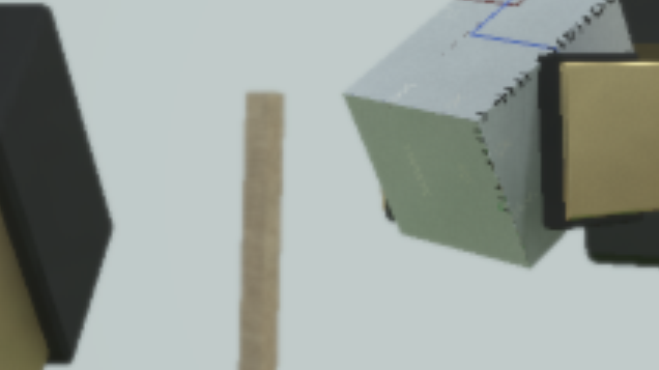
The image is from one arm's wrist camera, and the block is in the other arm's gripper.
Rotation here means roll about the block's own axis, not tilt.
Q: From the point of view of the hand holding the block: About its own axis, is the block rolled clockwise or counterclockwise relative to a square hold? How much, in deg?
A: counterclockwise, 11°

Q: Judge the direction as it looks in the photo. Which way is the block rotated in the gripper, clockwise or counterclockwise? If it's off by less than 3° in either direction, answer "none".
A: clockwise

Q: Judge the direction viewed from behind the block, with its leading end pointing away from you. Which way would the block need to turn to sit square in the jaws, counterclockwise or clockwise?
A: clockwise

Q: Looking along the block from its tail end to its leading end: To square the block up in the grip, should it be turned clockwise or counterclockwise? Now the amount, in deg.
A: clockwise, 11°
